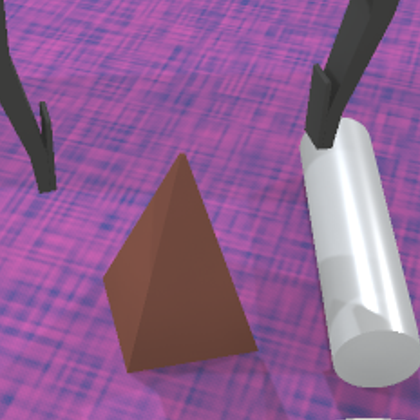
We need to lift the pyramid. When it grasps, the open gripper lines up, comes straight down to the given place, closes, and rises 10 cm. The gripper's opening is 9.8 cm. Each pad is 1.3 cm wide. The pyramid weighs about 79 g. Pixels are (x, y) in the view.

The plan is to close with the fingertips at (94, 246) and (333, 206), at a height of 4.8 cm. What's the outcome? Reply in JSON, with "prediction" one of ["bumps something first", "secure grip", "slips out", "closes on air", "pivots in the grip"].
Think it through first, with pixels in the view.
Way in: clear.
The fingers overlap it by 3.7 cm from their tips.
Width at the pads: 2.4 cm
Once gripped, the pads press on it about 15° from head-on.
Weight: about 79 g
Center of mass: (178, 276), 0.1 cm horizontally from the middle of where it's gripped
The pads can hold that.
Answer: {"prediction": "secure grip"}
